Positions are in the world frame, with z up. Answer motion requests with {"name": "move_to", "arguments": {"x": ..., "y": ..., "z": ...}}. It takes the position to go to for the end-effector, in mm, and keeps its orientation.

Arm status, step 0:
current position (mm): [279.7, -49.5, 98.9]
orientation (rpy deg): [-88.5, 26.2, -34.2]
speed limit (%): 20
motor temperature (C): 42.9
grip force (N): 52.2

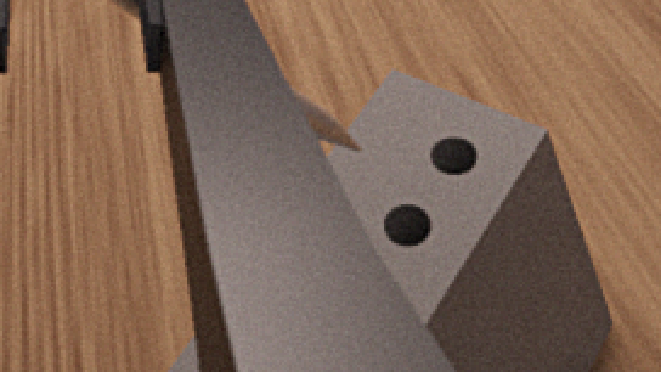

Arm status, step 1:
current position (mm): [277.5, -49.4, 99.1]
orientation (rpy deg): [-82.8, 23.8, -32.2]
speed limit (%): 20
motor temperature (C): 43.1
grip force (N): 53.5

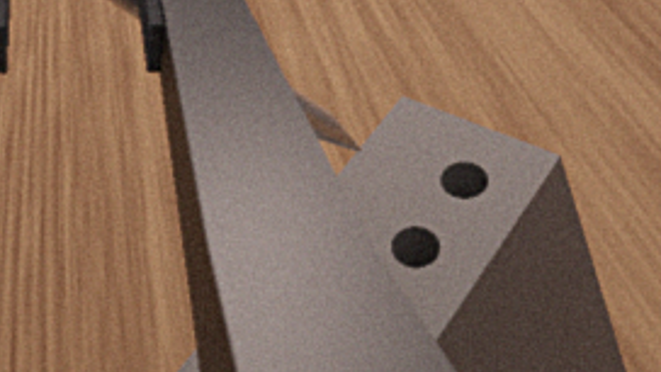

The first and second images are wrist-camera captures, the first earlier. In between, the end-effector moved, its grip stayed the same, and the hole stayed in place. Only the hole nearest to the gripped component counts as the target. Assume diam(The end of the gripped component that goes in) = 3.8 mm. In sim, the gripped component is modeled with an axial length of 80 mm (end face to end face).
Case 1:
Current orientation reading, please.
[-82.8, 23.8, -32.2]

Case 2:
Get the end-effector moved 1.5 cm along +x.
{"name": "move_to", "arguments": {"x": 292.5, "y": -49.4, "z": 99.1}}

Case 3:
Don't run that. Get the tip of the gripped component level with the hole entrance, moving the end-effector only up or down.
{"name": "move_to", "arguments": {"x": 277.5, "y": -49.4, "z": 84.5}}
